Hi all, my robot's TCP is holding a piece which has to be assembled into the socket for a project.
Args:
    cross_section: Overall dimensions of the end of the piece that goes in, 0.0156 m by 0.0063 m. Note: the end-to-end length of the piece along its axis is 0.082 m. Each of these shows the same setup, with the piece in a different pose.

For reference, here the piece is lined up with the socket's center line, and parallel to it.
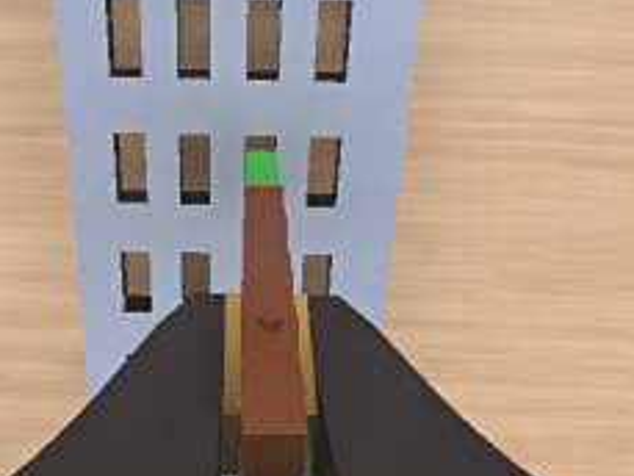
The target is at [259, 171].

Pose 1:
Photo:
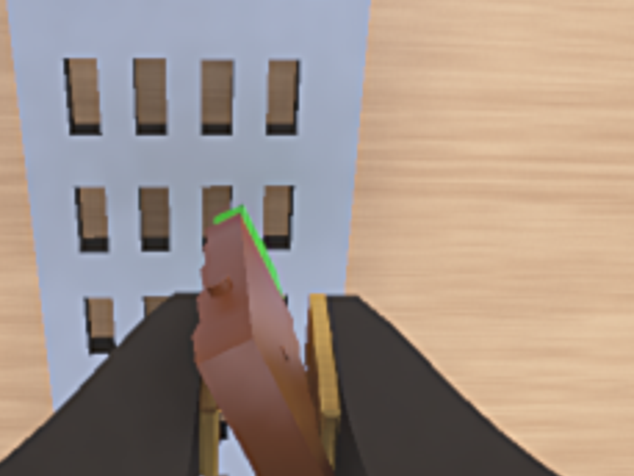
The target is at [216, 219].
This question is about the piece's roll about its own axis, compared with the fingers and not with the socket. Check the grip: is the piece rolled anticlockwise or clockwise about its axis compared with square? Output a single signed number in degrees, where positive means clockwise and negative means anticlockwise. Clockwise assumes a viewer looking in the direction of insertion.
-27
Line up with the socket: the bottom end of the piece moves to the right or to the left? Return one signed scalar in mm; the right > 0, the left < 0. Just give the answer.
-5.7
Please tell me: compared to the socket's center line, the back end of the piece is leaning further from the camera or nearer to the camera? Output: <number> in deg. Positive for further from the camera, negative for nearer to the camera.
-15
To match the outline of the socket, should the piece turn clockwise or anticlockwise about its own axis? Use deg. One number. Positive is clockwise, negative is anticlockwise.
27
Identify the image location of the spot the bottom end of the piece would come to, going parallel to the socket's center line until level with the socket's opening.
[242, 218]

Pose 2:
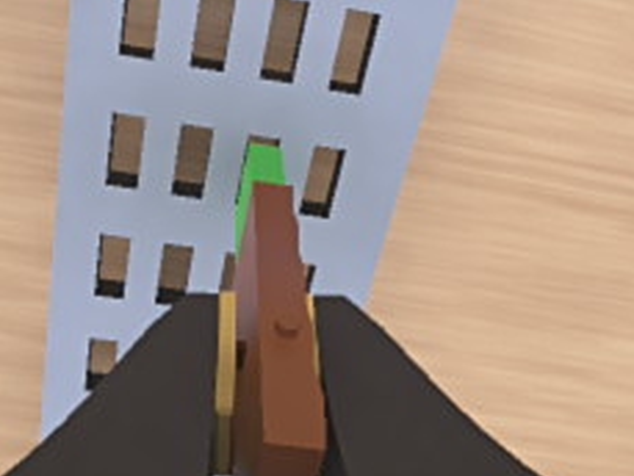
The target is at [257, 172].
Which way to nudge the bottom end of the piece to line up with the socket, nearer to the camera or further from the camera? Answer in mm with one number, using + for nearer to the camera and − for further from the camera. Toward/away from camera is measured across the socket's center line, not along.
0.0
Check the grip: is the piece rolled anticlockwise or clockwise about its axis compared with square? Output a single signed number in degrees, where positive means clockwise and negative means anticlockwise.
9
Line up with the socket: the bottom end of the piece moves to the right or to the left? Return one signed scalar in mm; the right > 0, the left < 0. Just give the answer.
0.0
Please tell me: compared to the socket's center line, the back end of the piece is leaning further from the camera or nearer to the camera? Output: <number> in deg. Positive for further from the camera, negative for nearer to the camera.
0
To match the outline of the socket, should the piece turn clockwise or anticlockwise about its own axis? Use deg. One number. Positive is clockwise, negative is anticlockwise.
0
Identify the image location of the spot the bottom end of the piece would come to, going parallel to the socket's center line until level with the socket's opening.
[257, 172]

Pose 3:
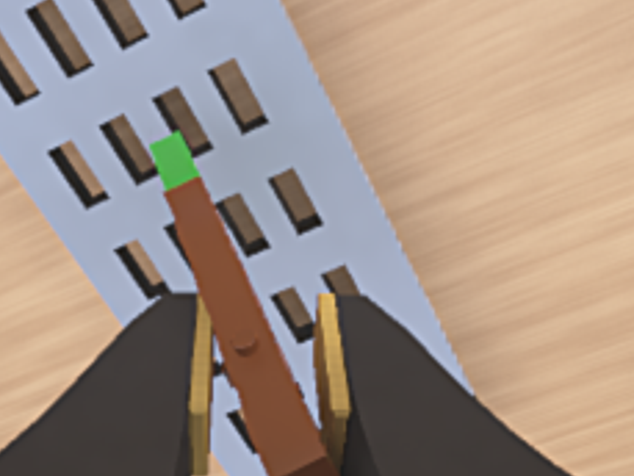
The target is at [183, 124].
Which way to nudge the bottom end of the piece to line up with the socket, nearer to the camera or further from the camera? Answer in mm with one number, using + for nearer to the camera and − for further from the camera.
2.0
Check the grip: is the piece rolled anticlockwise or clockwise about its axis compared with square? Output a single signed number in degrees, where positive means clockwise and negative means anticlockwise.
-22
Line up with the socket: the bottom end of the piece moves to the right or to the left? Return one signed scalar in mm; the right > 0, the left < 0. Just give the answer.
-1.9
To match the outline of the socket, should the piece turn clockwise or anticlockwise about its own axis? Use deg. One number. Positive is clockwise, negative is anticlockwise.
-7
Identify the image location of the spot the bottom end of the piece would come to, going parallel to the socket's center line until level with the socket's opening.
[189, 135]

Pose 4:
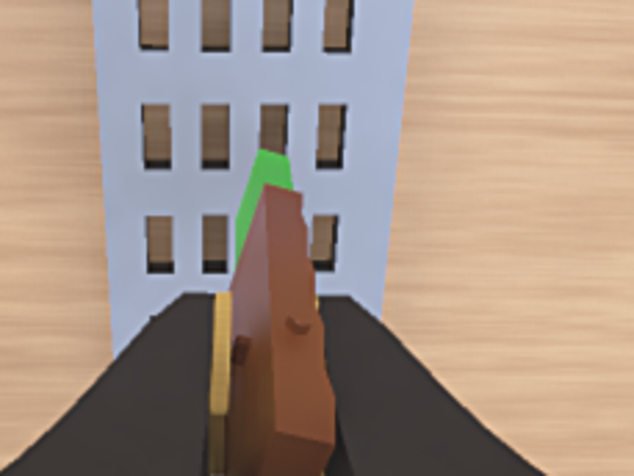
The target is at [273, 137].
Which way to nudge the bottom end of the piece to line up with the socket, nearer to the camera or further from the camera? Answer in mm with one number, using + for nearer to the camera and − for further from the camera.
0.4
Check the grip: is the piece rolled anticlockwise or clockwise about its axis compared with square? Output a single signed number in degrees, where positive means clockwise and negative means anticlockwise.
15
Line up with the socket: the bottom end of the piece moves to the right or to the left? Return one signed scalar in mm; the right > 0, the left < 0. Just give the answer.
4.9
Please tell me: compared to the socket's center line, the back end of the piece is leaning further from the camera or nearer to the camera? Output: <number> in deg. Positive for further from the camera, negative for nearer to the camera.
2
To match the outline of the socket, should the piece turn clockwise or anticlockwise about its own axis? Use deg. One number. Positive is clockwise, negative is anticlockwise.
-15
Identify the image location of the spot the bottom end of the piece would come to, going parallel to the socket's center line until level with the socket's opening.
[253, 144]

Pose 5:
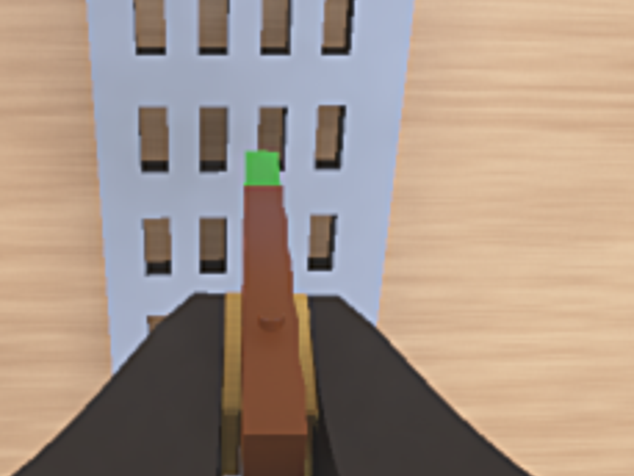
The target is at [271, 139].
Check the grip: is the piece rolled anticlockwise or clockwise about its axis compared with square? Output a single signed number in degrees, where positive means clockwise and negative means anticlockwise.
0
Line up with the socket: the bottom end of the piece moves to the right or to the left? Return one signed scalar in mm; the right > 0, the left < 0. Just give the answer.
5.2
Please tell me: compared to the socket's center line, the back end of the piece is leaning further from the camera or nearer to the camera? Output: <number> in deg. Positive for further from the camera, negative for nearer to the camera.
-2
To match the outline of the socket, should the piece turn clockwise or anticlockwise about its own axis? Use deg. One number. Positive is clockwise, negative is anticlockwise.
0
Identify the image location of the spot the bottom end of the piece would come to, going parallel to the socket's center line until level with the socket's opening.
[248, 141]

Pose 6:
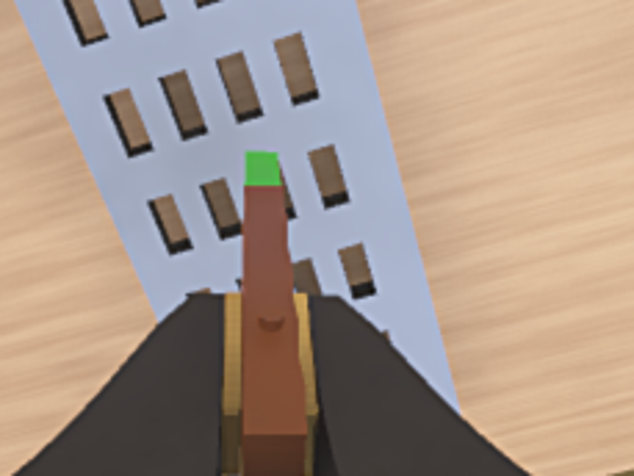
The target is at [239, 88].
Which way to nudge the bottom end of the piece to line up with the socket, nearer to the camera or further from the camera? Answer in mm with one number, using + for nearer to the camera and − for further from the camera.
12.1
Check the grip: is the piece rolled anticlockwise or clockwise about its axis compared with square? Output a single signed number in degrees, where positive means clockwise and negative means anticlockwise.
0
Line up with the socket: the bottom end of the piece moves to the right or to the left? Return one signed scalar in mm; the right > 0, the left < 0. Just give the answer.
-2.7
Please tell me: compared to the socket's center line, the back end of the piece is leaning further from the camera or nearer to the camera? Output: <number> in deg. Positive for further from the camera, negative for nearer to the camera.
0
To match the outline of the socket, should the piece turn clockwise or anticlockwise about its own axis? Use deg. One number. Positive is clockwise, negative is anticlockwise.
-19
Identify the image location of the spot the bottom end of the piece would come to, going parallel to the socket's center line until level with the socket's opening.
[255, 138]

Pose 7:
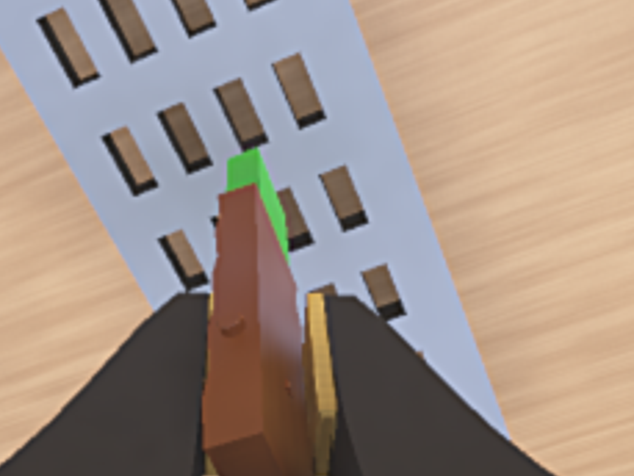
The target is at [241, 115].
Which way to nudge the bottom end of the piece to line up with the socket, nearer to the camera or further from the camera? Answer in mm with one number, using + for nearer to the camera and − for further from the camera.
8.6
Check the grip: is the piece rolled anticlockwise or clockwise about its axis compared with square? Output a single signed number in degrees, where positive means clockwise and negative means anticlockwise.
-21
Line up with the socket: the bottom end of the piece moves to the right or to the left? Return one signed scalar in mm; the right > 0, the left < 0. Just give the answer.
-3.0
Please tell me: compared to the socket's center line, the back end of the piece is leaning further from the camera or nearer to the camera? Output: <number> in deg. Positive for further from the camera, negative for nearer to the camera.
0
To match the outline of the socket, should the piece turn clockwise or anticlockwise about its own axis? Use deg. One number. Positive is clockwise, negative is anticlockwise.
-3
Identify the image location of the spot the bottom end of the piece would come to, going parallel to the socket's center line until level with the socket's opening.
[255, 153]
